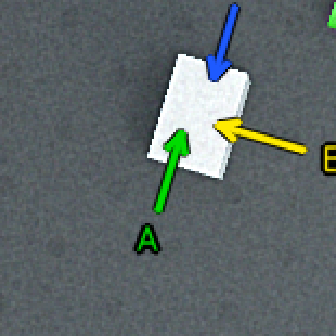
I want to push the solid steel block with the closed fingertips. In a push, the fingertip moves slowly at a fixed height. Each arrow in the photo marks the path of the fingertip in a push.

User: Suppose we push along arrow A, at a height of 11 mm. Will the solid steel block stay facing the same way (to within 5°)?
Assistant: No.
